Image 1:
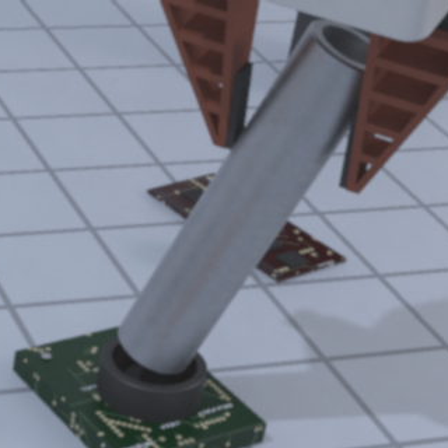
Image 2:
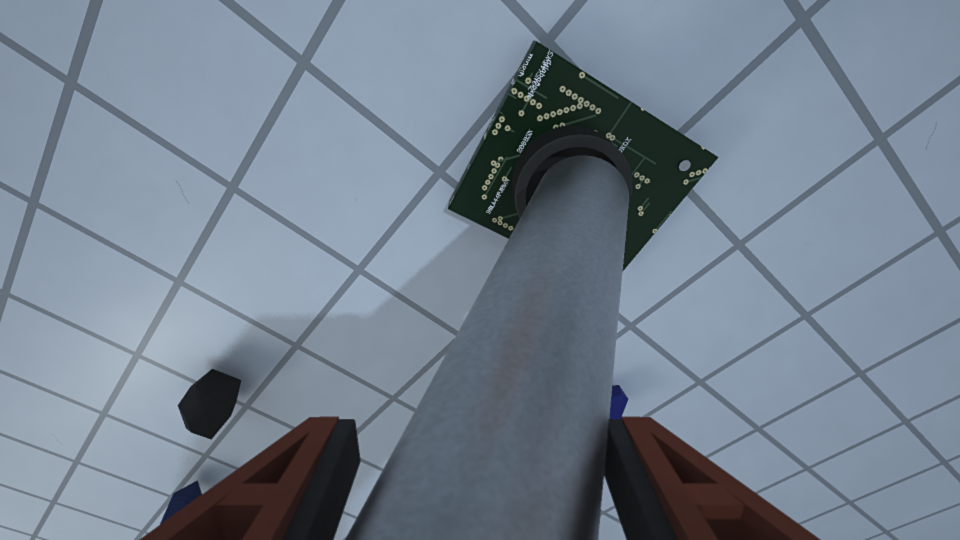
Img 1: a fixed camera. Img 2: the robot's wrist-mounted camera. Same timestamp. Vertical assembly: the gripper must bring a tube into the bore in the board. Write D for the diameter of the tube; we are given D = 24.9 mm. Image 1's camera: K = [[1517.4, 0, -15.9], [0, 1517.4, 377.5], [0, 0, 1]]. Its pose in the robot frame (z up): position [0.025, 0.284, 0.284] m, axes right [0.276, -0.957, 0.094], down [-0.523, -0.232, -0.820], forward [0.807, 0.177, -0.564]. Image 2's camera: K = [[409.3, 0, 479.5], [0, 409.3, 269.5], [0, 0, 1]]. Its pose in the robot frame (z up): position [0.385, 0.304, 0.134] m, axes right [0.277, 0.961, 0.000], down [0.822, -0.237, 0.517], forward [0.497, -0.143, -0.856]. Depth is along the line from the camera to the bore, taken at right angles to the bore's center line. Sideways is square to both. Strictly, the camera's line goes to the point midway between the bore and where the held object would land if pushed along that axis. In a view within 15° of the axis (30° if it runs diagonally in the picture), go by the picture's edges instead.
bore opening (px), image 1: (154, 360)
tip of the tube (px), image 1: (153, 345)
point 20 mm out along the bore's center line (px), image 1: (164, 307)
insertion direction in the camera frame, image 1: [-0.09, 0.82, 0.56]
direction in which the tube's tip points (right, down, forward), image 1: [-0.39, 0.69, 0.61]
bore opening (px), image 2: (573, 195)
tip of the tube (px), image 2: (581, 199)
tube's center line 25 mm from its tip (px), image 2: (567, 244)
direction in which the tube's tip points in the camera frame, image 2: [0.32, -0.54, 0.78]
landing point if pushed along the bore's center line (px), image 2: (577, 192)
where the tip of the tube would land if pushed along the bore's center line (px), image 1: (150, 360)

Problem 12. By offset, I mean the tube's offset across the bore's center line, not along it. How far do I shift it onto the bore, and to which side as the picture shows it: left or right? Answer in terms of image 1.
1.2 mm to the right

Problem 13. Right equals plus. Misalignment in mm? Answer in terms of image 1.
-1.2 mm

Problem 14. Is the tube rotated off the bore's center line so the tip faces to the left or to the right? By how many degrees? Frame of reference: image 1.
left, 19°

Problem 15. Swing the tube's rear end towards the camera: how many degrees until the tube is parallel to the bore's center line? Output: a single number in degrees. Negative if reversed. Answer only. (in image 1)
-3

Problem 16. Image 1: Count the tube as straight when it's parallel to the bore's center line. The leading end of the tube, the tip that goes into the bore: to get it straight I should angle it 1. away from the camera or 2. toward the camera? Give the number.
2
